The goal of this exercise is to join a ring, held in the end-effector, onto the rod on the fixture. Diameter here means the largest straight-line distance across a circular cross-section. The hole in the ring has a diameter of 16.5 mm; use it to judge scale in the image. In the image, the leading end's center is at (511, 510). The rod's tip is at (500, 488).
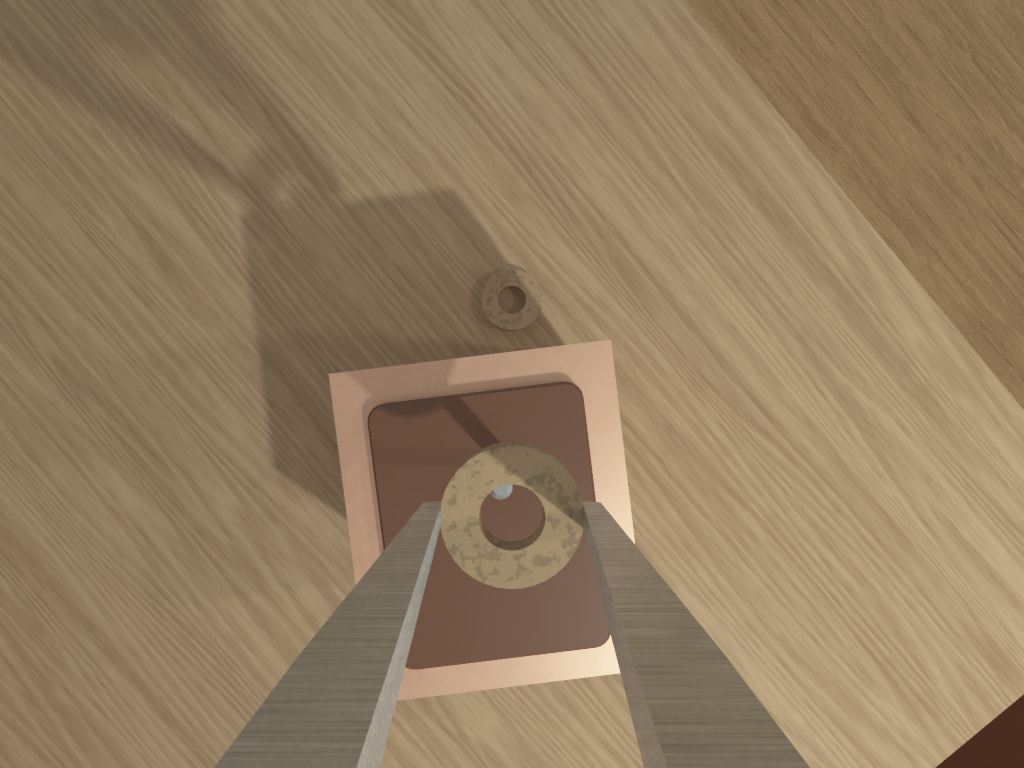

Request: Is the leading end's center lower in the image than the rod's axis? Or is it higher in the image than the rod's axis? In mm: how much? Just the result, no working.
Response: 5 mm lower

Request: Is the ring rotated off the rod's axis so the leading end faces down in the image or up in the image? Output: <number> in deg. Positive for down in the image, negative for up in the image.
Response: 0

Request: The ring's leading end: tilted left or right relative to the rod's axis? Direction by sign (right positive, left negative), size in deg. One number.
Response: 0

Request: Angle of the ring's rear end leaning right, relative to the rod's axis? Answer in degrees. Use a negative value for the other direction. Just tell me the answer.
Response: 0
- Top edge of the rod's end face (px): (500, 481)
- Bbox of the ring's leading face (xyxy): [443, 441, 580, 577]
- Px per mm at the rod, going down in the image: 3.8
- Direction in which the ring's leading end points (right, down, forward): [-0.01, -0.03, 1.00]

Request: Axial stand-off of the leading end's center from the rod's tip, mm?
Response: Unclear when looking along the axis: about 0 to 9 mm. A look from the side would help.
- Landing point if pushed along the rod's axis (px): (511, 508)
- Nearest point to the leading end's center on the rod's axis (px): (500, 490)
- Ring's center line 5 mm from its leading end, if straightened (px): (511, 515)
